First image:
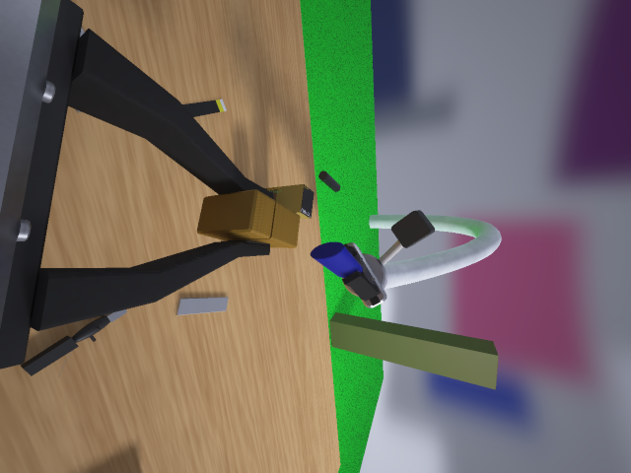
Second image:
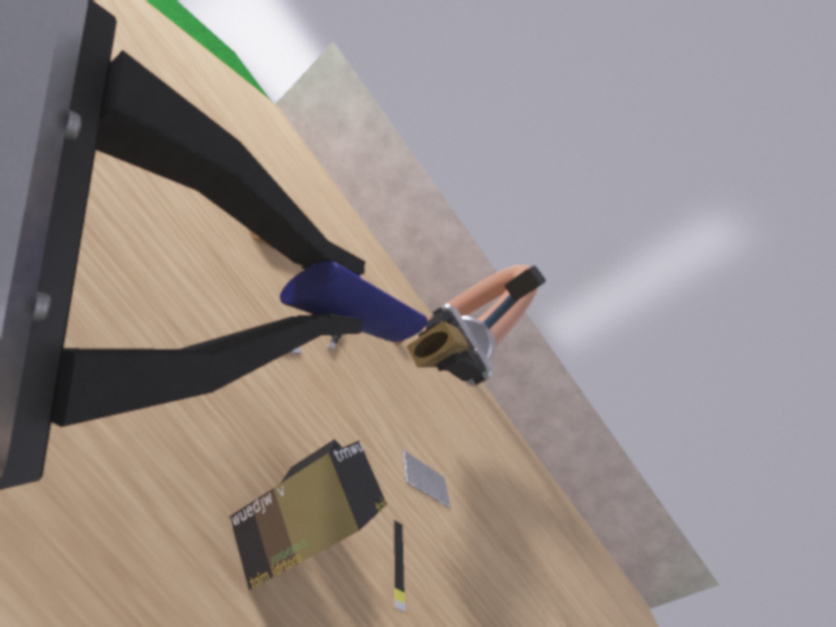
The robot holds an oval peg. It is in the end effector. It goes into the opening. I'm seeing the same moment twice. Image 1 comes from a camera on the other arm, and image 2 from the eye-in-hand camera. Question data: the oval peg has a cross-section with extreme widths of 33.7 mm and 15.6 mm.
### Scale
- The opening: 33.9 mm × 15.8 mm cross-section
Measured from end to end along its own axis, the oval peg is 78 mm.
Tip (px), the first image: [326, 250]
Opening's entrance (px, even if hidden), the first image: [273, 232]
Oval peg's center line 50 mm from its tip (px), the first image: [342, 264]
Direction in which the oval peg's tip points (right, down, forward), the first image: [-0.40, -0.38, -0.84]
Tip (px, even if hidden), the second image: [404, 328]
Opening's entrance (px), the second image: [430, 344]
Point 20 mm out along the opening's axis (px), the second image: [421, 342]
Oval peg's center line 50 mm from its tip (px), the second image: [351, 303]
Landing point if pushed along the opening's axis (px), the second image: [439, 338]
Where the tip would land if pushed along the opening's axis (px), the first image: [285, 232]
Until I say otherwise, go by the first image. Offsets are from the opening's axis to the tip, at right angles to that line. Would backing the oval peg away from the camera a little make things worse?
No
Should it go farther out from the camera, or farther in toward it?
Farther out from the camera, 8.8 mm.
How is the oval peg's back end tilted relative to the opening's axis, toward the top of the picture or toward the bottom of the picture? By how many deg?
Down, 9.0°
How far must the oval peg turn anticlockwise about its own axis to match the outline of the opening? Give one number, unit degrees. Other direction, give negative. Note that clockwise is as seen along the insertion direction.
+15.2
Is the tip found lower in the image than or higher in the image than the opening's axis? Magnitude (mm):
Higher, 2.9 mm
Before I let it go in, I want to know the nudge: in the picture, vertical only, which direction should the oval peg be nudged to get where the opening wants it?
Down
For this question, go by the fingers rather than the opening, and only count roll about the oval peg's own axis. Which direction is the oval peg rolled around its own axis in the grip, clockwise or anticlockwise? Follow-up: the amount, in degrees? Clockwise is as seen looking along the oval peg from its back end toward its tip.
Anticlockwise, 18.5°
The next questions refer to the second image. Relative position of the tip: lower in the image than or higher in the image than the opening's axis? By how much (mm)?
Higher, 6.7 mm
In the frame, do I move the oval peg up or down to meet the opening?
down
